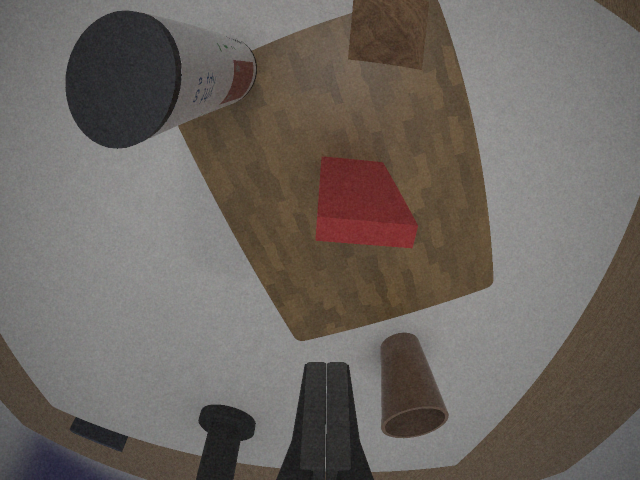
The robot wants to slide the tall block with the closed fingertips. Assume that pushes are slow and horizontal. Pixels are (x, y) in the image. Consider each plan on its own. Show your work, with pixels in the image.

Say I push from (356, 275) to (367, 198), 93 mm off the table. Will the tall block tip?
Center of mass: (357, 191)
The push is 93 mm up, and the edge of the base is 6 mm past the center of mass.
Tipping takes table friction over about 0.1, and most tables have more.
Answer: Yes.

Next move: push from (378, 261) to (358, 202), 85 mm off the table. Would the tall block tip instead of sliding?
Center of mass: (357, 191)
The push is 85 mm up, and the edge of the base is 7 mm past the center of mass.
Tipping takes table friction over about 0.1, and most tables have more.
Answer: Yes.
